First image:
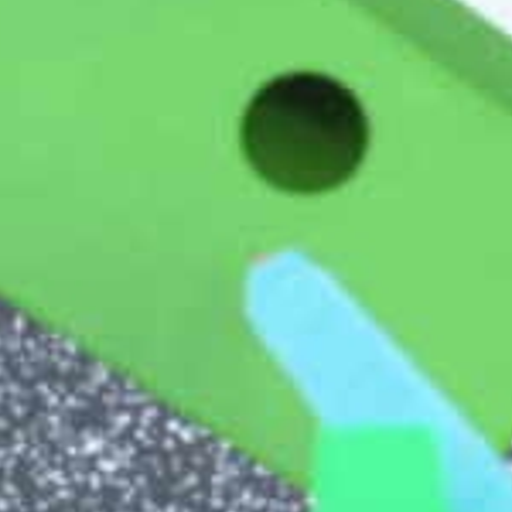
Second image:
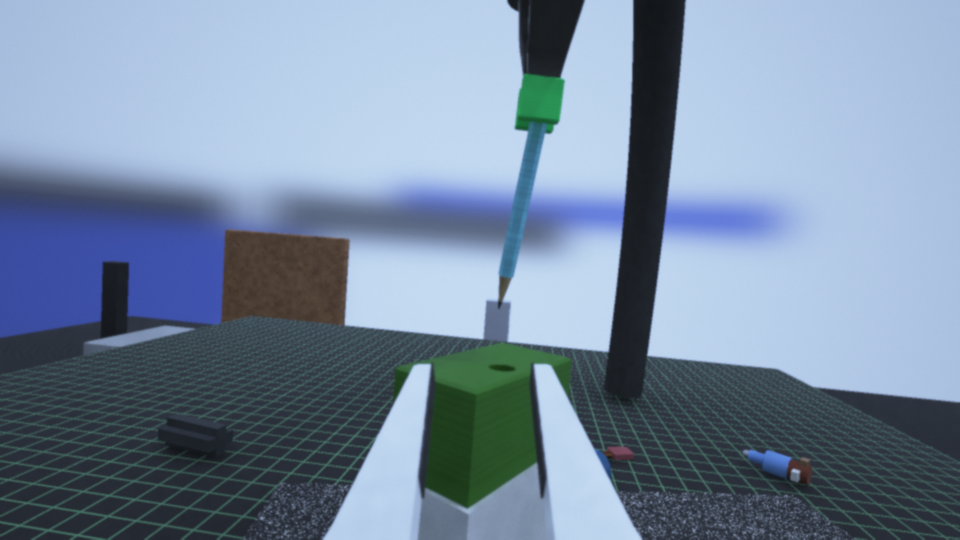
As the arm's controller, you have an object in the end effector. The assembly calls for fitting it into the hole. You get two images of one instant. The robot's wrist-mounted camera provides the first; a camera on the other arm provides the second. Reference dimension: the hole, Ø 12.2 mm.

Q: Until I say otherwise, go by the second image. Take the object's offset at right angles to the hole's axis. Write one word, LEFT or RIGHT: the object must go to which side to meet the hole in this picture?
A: RIGHT
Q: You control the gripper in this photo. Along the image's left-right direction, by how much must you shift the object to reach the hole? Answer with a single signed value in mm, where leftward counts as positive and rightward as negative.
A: -3.6 mm
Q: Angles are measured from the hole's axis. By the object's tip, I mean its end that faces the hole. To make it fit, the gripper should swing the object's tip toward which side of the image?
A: Right
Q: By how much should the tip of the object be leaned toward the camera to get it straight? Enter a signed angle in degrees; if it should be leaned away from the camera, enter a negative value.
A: 11°
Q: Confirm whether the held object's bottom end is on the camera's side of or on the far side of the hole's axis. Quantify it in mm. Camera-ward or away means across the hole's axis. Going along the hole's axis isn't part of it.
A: far side, 3.9 mm
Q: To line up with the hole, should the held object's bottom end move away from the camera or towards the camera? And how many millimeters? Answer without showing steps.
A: towards, 3.9 mm
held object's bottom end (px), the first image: [254, 254]
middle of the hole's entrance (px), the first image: [304, 135]
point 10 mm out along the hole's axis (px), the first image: [303, 164]
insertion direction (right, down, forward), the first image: [-0.02, -0.36, 0.93]
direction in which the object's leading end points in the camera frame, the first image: [-0.21, -0.24, 0.95]
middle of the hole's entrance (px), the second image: [502, 367]
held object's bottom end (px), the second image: [498, 308]
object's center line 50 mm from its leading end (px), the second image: [522, 200]
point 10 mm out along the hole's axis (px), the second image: [503, 345]
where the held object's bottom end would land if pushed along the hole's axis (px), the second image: [494, 364]
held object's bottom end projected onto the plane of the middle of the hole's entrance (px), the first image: [262, 170]
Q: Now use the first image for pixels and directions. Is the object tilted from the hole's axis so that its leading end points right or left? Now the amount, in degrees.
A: left, 10°
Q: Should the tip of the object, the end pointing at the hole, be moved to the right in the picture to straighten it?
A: Yes
